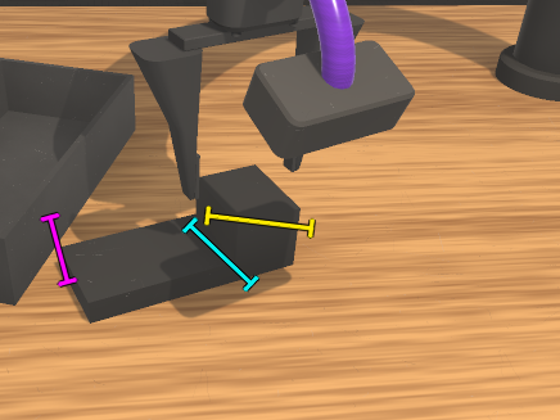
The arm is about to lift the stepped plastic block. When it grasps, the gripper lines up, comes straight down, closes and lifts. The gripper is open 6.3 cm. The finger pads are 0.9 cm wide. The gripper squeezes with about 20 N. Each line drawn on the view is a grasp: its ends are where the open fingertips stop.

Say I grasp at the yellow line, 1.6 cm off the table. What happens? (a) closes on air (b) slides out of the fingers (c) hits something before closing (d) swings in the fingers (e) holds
c
